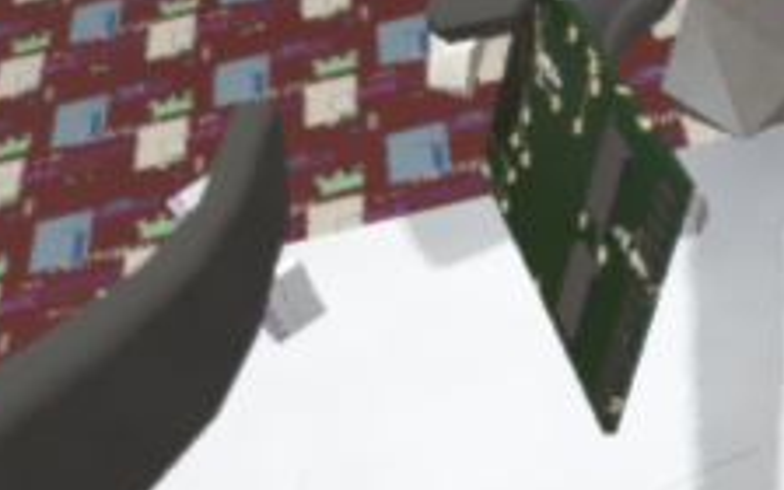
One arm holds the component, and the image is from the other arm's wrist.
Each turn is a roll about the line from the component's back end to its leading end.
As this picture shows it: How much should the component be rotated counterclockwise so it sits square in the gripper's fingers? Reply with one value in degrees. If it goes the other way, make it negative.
32
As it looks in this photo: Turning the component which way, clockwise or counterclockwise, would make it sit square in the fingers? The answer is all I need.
Counterclockwise
